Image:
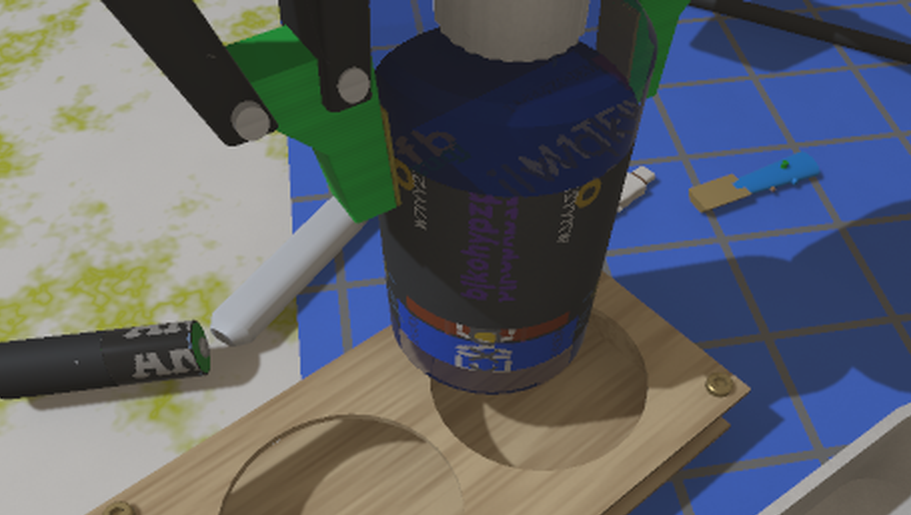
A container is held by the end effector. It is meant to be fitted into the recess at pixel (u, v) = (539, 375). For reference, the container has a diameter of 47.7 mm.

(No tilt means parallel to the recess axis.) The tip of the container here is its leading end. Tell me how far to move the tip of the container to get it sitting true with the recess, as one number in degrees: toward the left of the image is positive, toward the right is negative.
-3°

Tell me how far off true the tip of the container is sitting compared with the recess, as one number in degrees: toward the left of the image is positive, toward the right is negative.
3°

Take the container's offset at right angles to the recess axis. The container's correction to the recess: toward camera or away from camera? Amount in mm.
Toward camera, 15.6 mm.

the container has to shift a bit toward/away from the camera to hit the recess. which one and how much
toward, 15.6 mm

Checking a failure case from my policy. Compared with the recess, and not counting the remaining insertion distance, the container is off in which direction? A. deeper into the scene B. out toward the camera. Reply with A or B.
A

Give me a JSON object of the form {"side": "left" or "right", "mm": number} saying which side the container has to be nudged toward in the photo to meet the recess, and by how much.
{"side": "right", "mm": 12.8}

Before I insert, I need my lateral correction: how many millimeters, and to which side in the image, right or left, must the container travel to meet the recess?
12.8 mm, right

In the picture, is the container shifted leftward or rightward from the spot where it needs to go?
It's shifted leftward.
